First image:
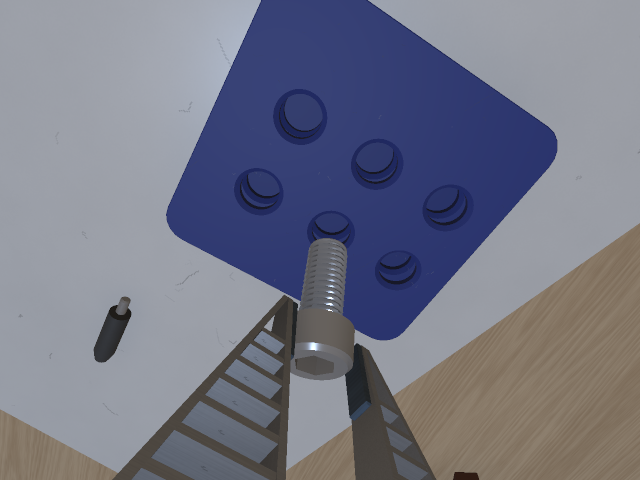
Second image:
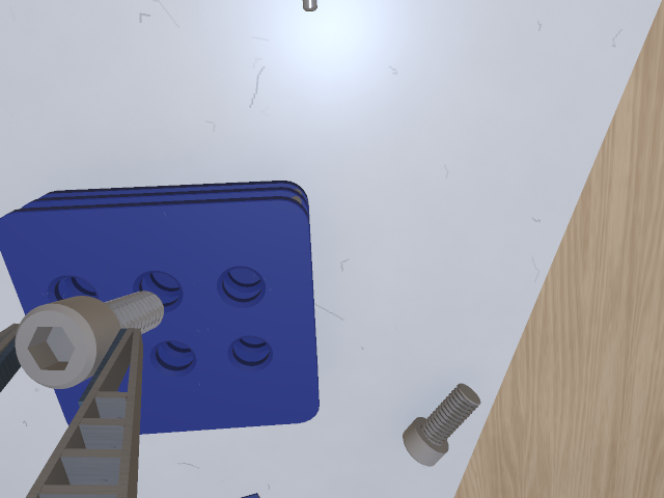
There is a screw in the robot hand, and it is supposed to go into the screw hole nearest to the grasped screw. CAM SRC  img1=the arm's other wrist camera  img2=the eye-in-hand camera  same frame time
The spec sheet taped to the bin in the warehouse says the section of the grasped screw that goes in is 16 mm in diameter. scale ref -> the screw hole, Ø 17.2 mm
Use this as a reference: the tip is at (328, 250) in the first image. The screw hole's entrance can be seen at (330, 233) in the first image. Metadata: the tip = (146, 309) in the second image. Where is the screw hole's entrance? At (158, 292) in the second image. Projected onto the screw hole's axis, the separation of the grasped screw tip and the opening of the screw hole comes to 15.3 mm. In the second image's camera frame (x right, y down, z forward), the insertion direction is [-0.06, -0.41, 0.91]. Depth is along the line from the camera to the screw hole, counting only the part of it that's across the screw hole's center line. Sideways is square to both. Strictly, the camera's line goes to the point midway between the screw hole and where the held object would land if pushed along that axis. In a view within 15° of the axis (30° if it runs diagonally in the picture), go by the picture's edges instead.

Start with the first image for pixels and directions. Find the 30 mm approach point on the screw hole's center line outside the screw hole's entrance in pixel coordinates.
(328, 266)
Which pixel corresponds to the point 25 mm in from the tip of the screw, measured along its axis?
(322, 301)
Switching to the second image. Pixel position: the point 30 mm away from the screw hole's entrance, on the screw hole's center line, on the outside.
(132, 333)
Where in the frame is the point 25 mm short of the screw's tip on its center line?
(106, 325)
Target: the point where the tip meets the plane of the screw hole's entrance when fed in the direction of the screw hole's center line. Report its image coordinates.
(158, 290)
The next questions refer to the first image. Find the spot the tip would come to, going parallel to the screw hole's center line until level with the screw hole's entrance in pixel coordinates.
(329, 234)
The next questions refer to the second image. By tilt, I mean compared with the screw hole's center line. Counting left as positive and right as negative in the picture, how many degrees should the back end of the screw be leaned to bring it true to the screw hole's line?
-19°
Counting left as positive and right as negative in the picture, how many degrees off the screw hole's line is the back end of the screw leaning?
19°
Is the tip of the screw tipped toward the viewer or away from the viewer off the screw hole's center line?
away
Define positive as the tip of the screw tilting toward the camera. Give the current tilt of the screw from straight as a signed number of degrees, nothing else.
-11
